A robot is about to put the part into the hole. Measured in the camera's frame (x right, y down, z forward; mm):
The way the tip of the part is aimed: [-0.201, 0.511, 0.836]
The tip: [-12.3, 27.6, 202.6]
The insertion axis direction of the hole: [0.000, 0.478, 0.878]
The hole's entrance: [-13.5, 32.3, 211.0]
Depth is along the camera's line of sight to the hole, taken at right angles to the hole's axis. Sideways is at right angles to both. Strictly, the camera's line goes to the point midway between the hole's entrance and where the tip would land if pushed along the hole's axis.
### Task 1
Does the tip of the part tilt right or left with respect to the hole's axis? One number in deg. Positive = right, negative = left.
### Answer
-12

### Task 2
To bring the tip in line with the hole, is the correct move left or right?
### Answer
left

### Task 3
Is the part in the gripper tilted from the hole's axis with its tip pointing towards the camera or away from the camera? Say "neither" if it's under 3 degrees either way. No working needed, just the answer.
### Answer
neither
